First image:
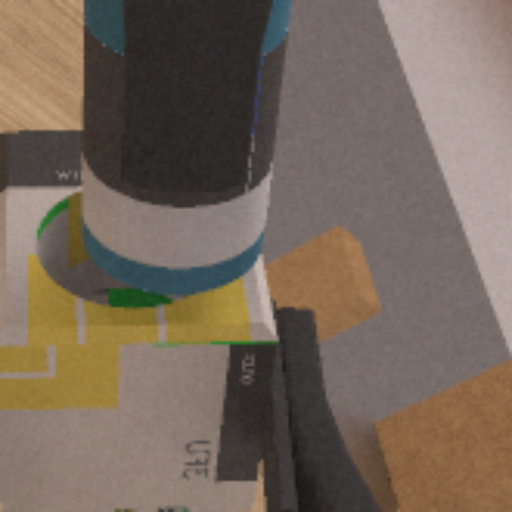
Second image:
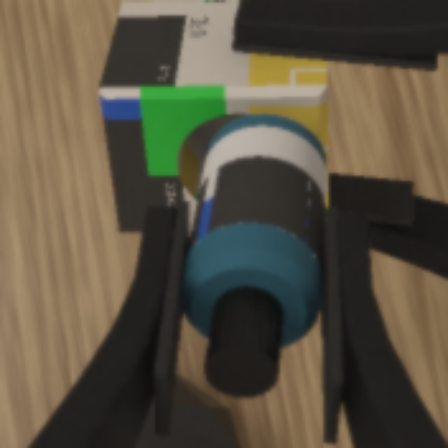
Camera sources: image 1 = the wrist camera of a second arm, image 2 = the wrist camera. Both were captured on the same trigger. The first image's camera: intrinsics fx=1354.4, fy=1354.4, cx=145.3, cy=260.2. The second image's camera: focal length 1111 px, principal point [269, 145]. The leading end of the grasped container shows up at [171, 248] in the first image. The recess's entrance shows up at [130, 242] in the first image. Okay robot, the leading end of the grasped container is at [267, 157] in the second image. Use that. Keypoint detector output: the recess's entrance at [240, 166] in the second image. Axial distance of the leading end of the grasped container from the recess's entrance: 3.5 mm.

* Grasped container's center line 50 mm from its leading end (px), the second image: [241, 369]
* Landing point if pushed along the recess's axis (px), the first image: [170, 270]
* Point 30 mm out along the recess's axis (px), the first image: [138, 32]
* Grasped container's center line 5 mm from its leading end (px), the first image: [173, 214]
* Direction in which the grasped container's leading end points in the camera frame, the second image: [0.07, -0.58, 0.81]

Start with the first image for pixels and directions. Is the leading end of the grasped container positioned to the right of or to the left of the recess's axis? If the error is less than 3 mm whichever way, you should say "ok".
Right

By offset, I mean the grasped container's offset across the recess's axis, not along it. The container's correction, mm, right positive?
-5.0 mm
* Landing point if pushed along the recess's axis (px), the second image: [268, 145]
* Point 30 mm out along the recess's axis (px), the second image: [232, 279]

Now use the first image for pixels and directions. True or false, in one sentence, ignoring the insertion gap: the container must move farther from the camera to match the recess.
True, it must move farther from the camera.

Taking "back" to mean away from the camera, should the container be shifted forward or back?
back

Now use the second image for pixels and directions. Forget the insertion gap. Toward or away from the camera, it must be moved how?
Away from the camera

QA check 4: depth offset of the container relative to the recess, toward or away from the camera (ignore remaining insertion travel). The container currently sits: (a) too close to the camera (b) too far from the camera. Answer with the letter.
a

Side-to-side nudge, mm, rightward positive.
-4.7 mm
